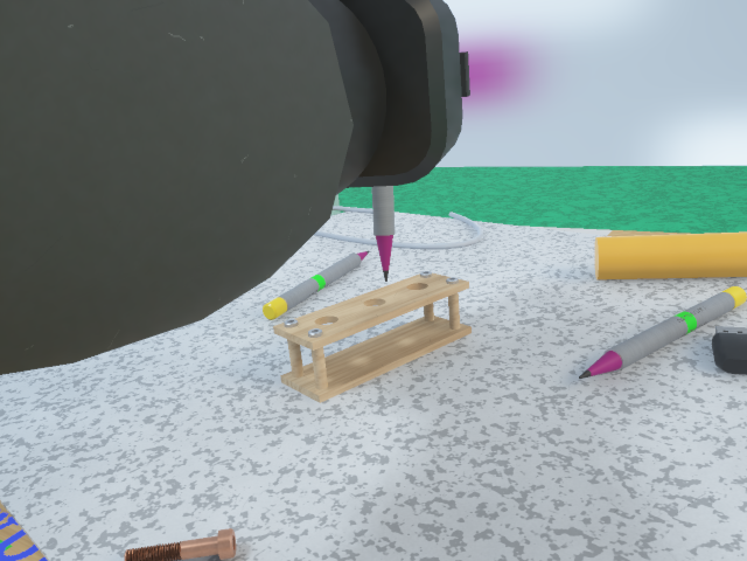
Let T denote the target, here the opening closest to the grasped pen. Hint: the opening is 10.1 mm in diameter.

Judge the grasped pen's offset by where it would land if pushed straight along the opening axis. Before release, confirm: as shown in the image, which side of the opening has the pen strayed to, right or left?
Right
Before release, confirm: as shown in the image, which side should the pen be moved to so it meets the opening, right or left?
Left
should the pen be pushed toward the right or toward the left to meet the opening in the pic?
toward the left
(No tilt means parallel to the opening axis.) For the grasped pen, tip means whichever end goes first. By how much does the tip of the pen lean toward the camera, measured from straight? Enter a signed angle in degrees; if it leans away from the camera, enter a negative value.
9.5°
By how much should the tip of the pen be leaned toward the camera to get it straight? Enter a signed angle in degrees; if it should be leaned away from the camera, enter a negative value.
-9.5°
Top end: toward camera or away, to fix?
toward
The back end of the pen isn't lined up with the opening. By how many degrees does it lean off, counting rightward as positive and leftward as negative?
+3.0°
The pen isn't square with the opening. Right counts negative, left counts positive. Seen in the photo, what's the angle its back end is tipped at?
-3.0°
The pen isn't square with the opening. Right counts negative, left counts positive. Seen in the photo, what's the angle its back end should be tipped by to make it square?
3.0°
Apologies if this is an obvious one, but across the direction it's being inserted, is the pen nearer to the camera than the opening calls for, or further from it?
further
